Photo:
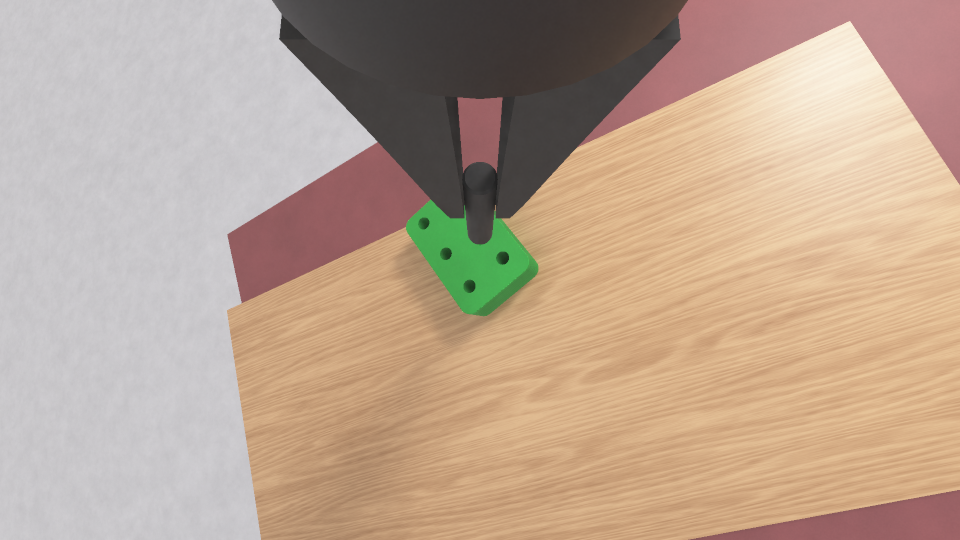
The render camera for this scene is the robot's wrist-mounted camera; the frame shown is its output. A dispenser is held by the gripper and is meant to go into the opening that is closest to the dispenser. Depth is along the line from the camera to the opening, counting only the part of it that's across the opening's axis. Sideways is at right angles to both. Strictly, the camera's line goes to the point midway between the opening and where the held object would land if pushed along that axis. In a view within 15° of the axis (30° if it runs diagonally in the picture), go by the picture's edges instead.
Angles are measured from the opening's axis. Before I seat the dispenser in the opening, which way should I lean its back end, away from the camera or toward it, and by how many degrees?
Away from the camera, by 17 degrees.
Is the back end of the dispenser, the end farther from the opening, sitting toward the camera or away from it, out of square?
Toward the camera
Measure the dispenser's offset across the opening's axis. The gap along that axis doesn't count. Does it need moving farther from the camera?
No.
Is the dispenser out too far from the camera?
Yes
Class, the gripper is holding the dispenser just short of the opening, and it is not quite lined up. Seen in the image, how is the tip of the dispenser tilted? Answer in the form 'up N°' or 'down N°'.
down 13°
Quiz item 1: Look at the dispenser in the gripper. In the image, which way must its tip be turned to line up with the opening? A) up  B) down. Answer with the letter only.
A
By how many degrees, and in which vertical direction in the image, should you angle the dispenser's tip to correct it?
13° up
